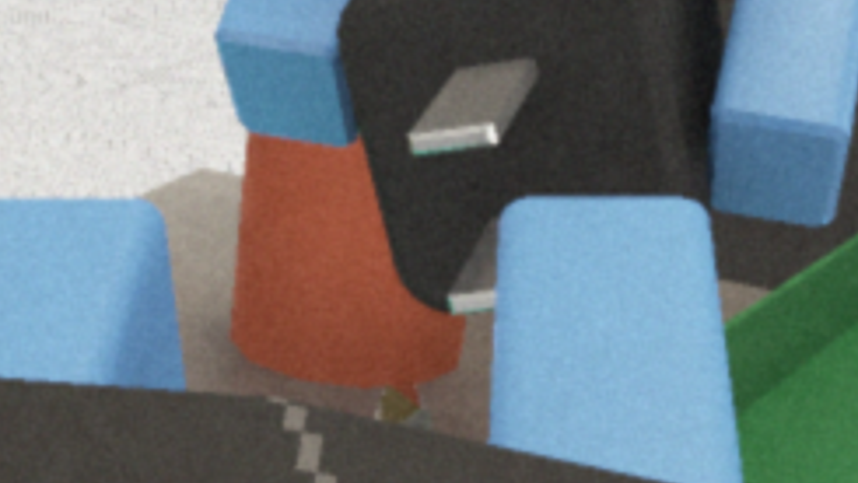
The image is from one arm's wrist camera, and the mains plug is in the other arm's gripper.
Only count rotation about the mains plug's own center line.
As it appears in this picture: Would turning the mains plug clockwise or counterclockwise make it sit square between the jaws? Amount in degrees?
clockwise, 18 degrees
